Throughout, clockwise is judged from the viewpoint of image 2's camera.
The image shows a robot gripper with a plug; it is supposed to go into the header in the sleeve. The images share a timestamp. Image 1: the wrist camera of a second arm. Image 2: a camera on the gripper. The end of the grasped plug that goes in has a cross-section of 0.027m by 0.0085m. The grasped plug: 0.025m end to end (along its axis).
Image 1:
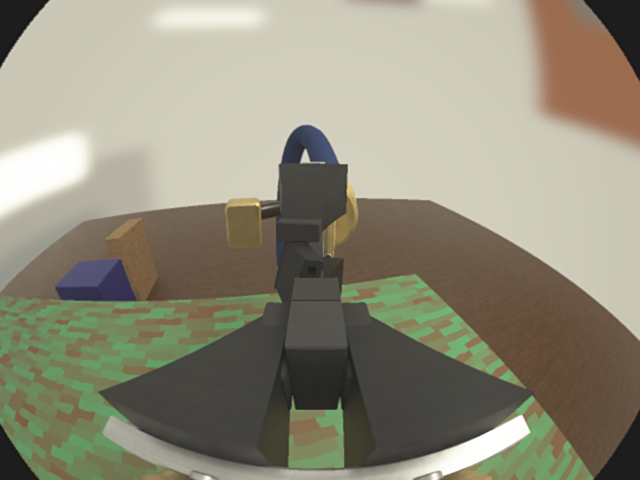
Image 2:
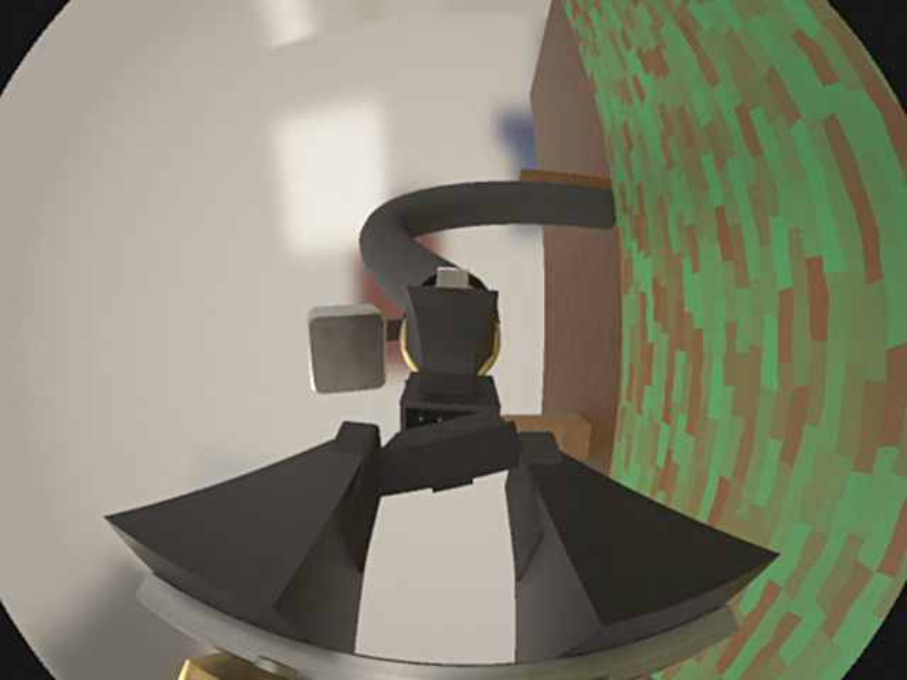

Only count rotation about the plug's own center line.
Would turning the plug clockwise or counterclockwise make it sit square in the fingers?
clockwise
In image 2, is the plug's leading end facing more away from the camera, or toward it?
away
